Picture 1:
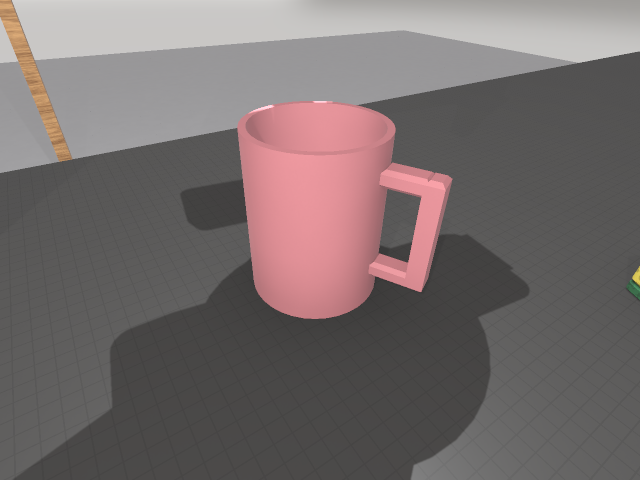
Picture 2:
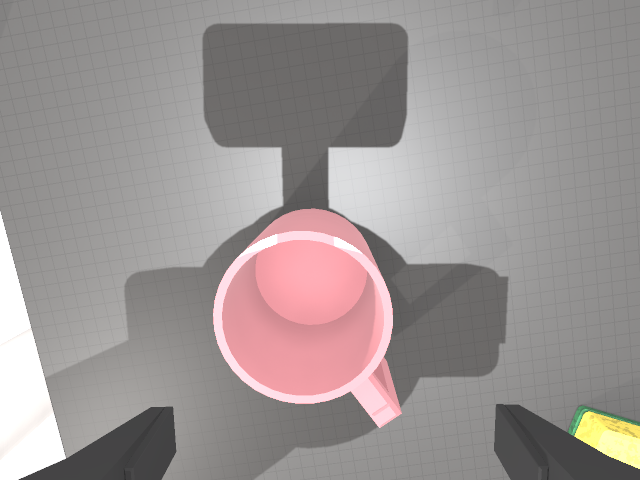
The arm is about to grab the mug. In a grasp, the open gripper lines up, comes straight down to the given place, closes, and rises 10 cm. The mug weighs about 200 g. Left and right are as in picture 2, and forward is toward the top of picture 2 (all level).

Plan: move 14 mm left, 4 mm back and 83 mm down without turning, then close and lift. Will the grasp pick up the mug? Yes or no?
Yes

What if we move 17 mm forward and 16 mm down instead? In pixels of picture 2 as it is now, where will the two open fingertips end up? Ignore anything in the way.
[189, 351] and [479, 348]

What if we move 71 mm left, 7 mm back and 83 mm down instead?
[79, 341] and [274, 339]
